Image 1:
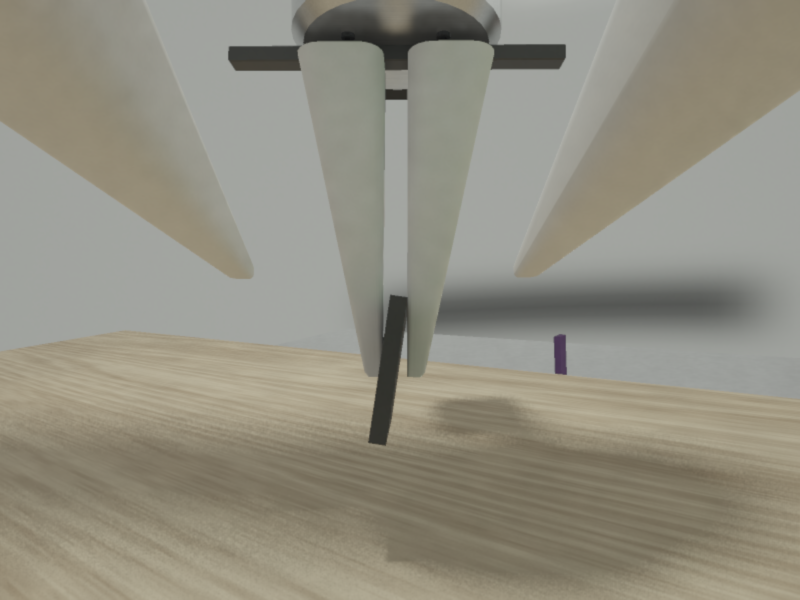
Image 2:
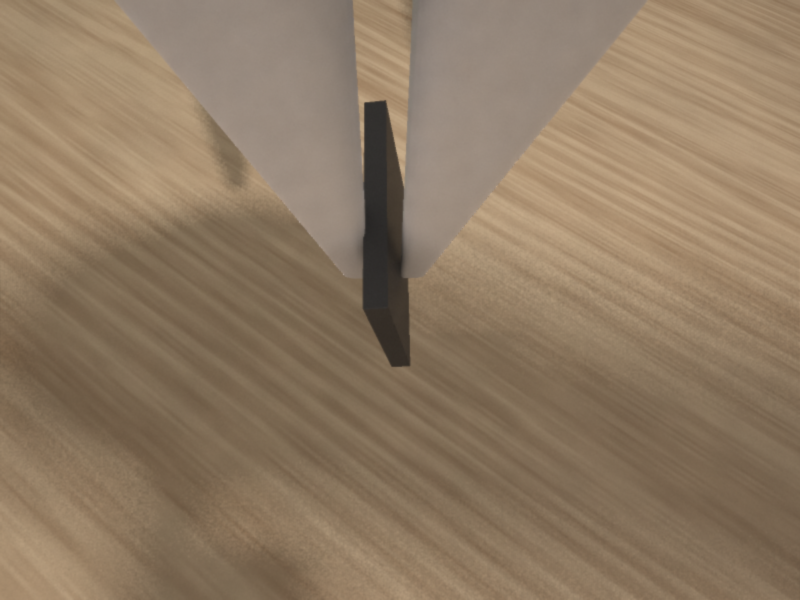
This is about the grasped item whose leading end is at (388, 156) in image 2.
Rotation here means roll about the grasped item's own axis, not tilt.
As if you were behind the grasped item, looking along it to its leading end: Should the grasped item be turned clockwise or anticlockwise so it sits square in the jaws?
Clockwise
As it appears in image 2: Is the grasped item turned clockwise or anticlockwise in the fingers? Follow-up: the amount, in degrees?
Anticlockwise, 8°
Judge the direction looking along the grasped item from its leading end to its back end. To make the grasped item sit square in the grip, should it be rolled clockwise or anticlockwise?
Anticlockwise
